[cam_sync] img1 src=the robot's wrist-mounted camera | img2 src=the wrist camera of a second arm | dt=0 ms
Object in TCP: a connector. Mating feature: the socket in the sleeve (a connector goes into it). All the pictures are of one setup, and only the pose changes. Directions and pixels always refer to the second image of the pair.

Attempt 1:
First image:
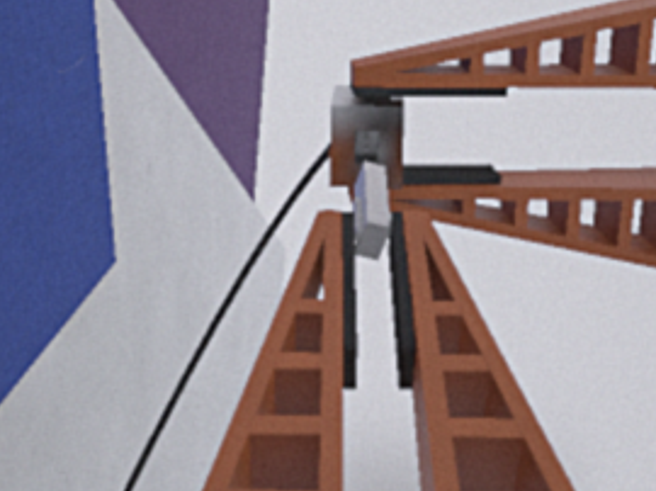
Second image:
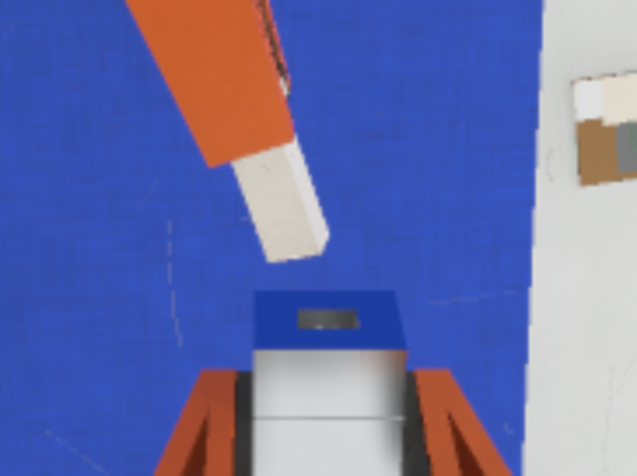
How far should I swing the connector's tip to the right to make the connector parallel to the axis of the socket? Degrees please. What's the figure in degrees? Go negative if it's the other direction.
-18
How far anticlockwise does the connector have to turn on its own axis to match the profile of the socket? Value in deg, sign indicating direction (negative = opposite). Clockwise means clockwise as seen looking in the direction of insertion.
+17
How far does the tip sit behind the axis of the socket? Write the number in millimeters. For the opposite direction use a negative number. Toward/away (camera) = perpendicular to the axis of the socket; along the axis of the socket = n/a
-0.9
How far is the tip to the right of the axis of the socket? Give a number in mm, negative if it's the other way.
-3.6

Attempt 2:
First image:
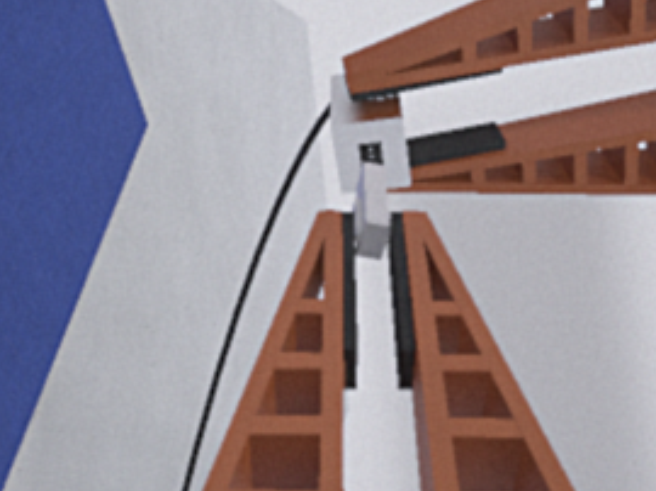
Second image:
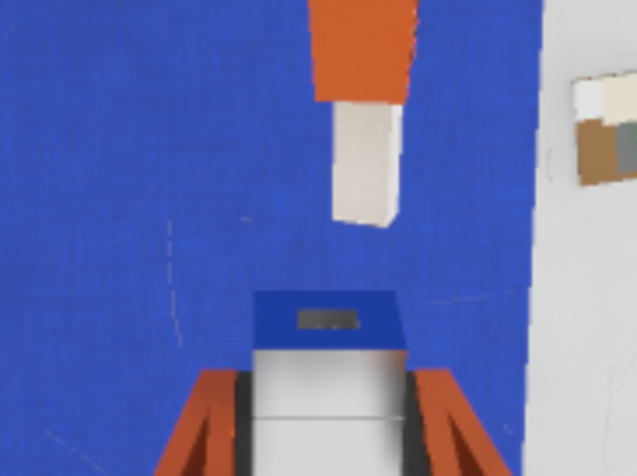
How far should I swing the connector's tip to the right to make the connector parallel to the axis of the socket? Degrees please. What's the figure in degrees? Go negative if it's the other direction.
0
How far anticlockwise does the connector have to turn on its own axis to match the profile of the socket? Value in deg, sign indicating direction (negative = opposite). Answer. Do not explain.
+21
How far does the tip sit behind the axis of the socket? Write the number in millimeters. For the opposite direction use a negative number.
+0.5
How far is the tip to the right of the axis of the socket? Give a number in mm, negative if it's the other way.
+4.3

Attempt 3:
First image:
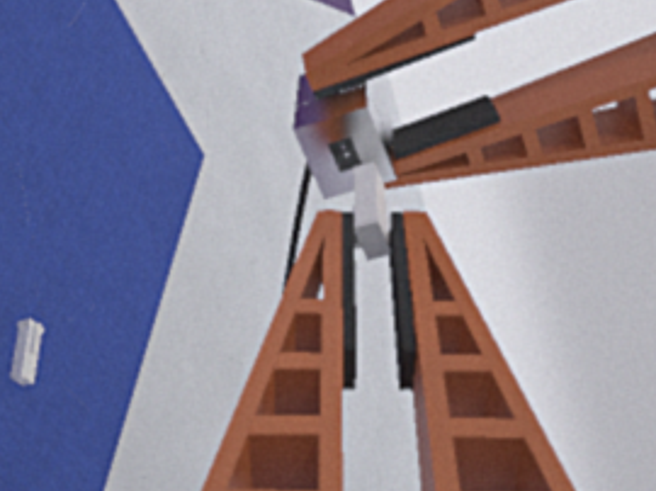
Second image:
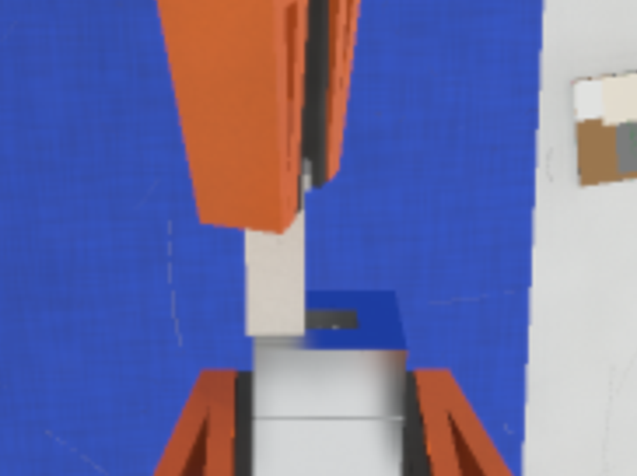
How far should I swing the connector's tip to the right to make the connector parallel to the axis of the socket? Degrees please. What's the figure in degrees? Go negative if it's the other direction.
-1
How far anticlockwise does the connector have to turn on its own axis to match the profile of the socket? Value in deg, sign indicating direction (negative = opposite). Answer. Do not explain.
0
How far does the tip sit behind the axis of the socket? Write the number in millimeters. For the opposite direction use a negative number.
-3.3
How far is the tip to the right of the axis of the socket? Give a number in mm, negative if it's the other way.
-6.6

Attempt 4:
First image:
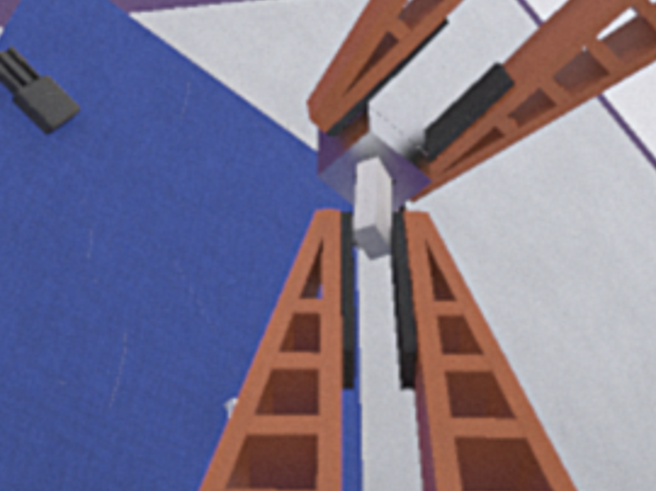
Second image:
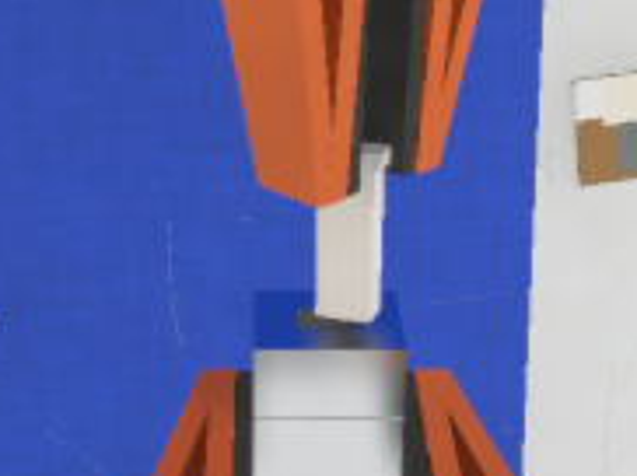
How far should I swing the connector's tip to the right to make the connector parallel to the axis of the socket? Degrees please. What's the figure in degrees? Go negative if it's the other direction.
0
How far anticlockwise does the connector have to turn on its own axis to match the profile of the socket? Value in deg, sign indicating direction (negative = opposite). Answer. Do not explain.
+19
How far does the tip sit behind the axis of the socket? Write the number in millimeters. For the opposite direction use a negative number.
-2.1
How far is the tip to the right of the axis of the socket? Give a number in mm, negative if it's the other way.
+2.5
